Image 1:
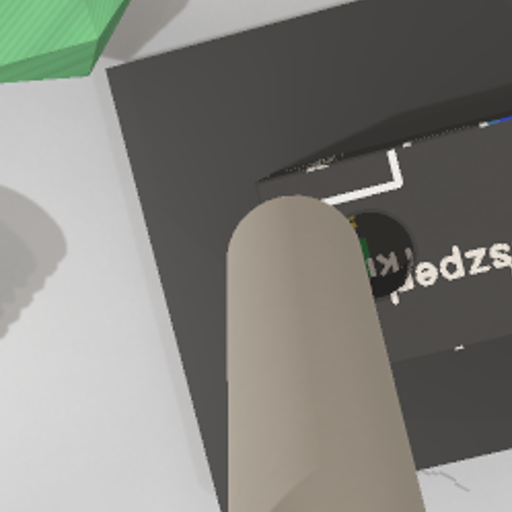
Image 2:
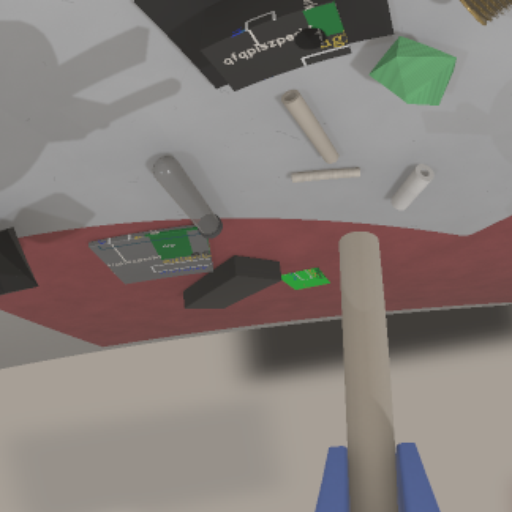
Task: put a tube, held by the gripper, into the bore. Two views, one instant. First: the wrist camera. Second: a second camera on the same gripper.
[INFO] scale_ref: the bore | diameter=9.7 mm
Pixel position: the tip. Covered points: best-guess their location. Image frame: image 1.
[294, 260]

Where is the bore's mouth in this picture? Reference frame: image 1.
[370, 255]

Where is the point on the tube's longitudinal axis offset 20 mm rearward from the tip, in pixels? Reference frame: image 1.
[308, 370]

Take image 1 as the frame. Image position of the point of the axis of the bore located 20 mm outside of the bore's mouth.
[364, 275]

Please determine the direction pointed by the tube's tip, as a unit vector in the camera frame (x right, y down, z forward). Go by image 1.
[0.00, -0.27, 0.96]

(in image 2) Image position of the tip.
[358, 242]

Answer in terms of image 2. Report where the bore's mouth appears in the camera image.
[310, 39]

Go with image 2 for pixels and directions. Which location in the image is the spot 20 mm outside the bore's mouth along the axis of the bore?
[318, 77]

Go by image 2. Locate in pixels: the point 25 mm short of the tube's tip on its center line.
[365, 341]

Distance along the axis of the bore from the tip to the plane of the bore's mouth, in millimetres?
71.3 mm

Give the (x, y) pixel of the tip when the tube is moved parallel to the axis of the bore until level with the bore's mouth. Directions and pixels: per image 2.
[321, 53]

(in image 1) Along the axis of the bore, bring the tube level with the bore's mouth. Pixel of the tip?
[342, 197]

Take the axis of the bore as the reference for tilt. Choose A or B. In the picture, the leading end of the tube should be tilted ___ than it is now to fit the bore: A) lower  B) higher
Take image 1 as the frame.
A

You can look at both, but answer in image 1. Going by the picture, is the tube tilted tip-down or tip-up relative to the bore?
tip-up

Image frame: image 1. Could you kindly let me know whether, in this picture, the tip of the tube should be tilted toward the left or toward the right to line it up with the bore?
The tip should be tilted toward the right.

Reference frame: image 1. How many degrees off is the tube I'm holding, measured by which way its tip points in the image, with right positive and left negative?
-7°

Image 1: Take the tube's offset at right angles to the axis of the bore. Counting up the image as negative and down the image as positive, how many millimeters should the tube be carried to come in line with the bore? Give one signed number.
+6.5 mm
